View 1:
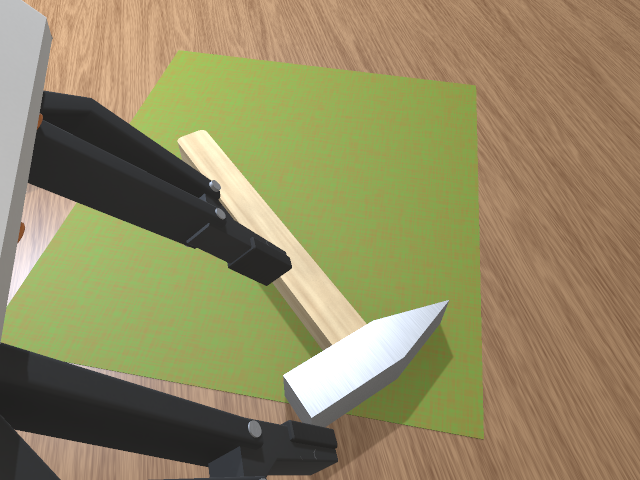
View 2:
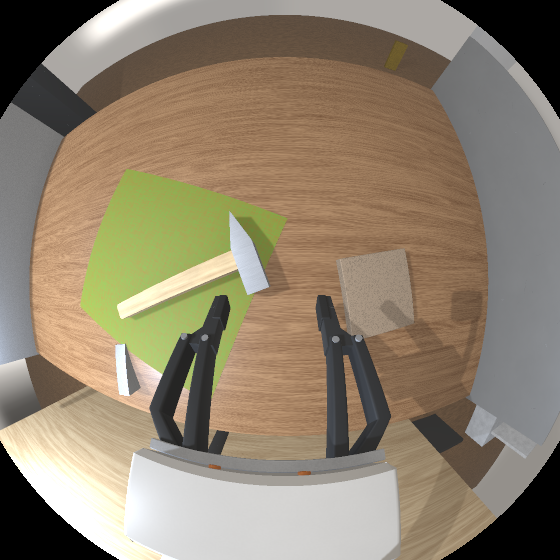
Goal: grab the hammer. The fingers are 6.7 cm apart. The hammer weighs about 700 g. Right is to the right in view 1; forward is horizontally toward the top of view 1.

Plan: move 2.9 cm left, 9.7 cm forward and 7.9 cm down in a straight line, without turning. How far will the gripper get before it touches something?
All the way
